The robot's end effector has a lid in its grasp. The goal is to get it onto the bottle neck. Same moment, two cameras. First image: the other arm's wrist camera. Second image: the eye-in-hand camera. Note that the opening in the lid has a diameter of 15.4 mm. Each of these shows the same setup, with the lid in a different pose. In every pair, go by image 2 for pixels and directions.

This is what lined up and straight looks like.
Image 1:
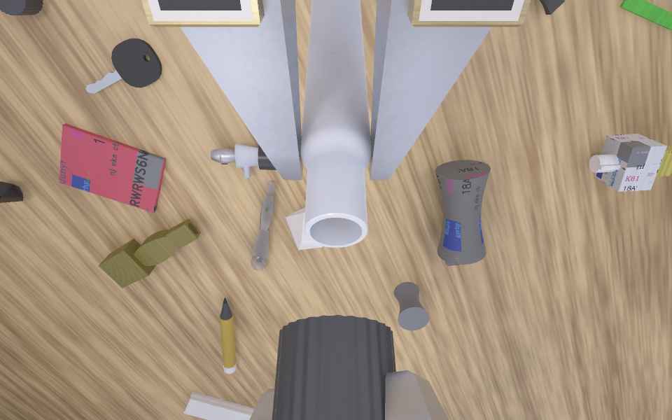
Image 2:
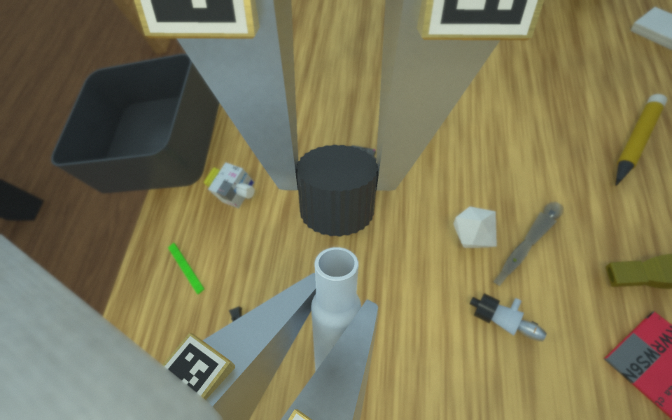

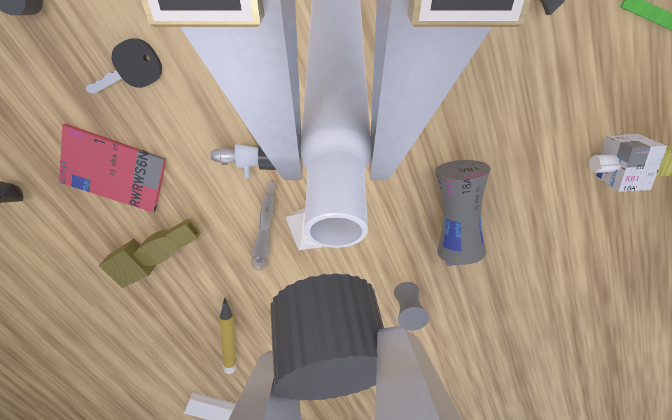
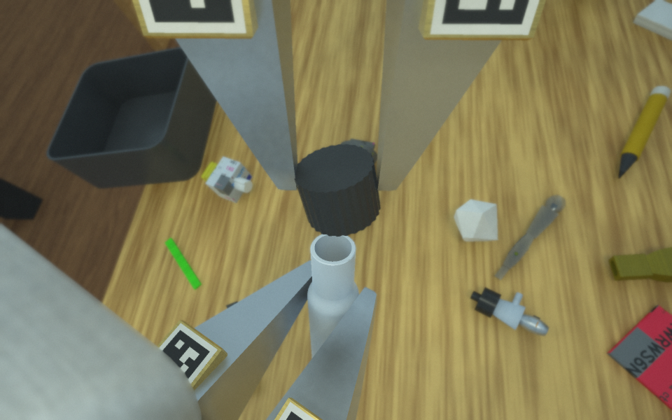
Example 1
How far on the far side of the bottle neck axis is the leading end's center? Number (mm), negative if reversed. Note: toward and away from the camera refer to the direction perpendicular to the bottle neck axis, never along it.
0
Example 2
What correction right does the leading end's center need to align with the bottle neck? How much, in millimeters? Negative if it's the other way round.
-3
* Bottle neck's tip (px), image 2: [333, 247]
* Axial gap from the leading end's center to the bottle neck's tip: 15 mm

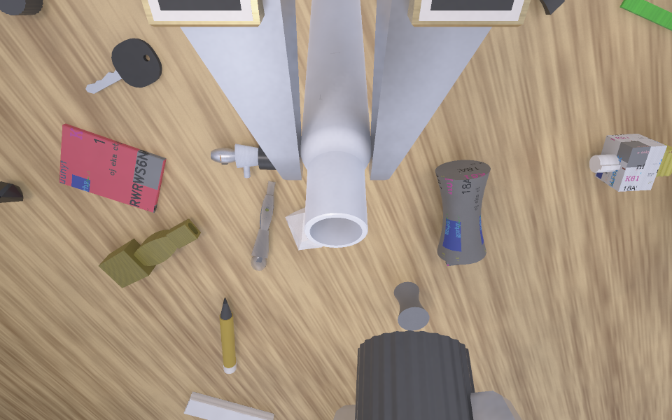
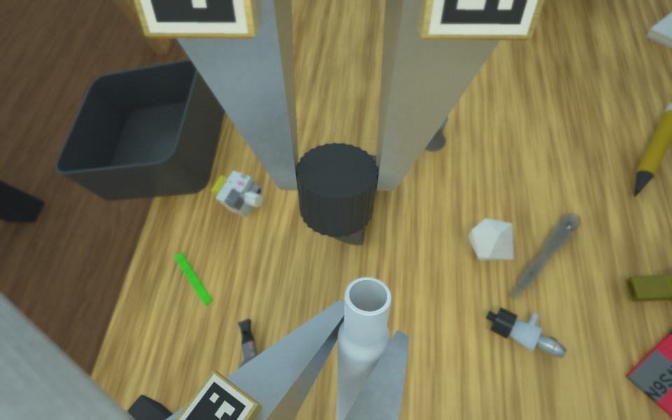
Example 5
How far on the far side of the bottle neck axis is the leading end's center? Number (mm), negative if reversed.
11
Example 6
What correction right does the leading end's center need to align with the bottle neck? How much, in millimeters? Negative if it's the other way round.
10
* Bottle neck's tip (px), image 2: [368, 295]
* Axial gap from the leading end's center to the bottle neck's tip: 24 mm

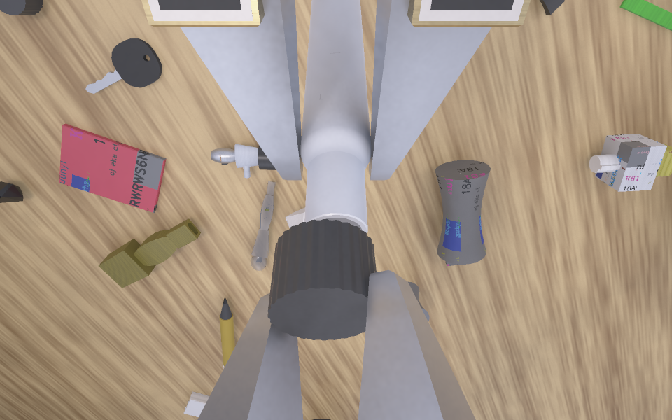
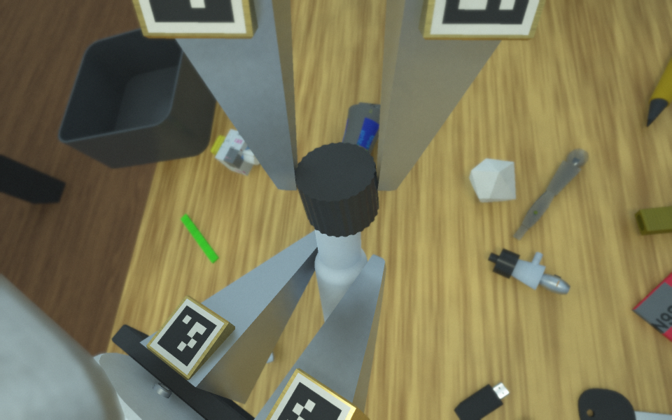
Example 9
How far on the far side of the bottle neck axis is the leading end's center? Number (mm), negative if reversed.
-1
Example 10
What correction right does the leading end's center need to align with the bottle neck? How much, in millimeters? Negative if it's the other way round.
-2
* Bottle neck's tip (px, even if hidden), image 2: [336, 215]
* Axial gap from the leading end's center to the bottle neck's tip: 5 mm

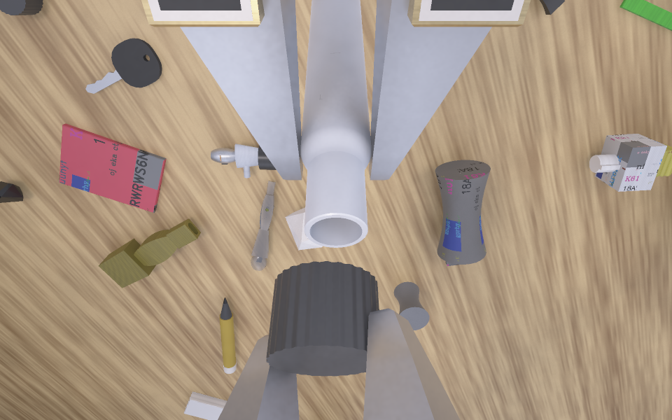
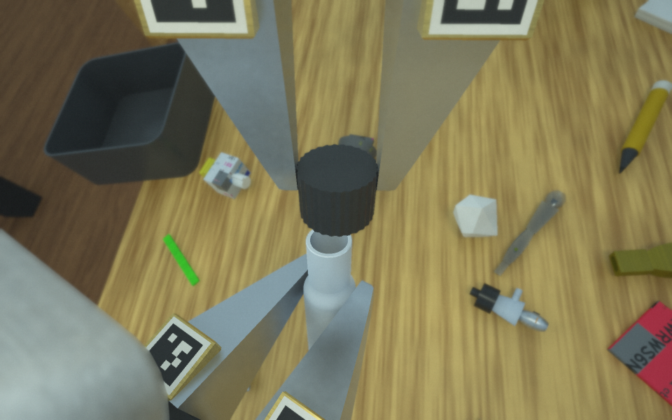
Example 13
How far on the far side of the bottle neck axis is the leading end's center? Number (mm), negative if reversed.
0
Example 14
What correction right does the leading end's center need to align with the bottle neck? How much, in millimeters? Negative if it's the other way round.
-2
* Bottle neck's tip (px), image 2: [329, 239]
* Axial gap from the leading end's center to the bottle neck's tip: 12 mm
